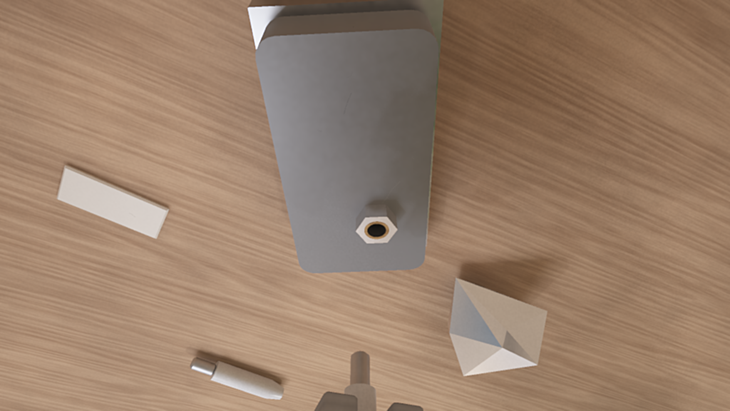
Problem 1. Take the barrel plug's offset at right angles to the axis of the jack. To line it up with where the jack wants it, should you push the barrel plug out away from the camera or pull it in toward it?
Pull in
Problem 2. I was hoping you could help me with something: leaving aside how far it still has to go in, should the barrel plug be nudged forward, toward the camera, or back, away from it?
forward
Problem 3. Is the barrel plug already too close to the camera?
No
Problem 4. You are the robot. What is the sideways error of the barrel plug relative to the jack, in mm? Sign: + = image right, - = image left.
-6 mm
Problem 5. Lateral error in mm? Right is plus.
-6 mm
